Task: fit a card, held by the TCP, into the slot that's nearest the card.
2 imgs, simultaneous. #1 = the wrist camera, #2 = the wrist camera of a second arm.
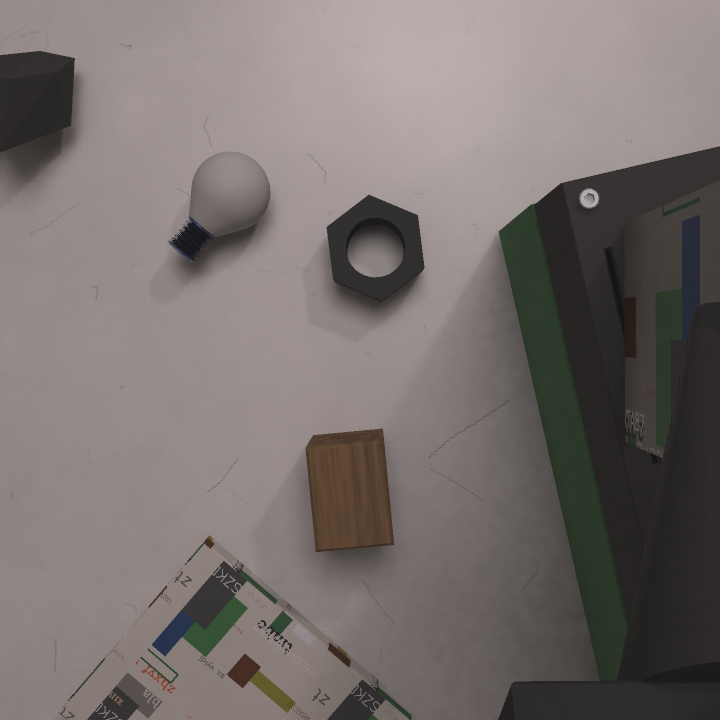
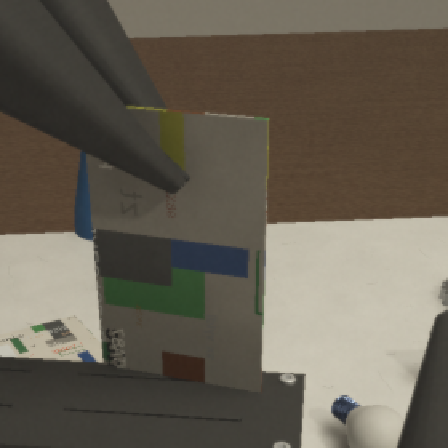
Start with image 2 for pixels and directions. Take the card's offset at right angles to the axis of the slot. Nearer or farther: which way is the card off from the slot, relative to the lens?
Nearer
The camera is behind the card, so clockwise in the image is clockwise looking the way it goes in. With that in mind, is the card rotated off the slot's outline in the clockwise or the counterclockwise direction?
It's rotated off in the clockwise direction.
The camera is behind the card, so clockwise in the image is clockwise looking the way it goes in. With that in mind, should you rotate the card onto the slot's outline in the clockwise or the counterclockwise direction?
Rotate it in the counterclockwise direction.
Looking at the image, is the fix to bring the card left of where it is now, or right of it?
The fix is to bring it left.
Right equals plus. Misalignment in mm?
6.1 mm
